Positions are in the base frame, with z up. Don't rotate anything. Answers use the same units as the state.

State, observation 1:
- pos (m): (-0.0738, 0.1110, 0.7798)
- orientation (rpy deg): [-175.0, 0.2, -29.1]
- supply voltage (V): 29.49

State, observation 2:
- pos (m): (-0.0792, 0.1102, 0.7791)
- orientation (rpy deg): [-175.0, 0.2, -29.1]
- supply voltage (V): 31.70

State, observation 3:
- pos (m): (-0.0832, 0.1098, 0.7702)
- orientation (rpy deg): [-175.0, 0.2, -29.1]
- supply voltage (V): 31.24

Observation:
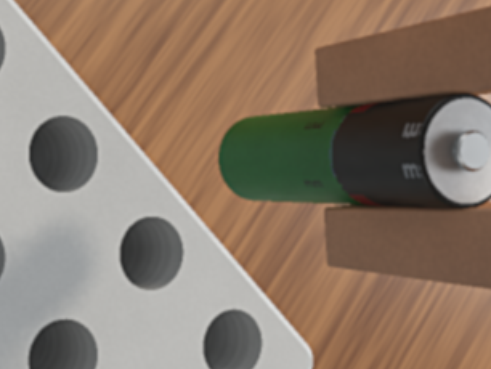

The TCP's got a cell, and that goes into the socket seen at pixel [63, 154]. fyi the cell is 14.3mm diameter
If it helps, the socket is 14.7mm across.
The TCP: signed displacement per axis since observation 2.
(-0.0040, -0.0004, -0.0089)
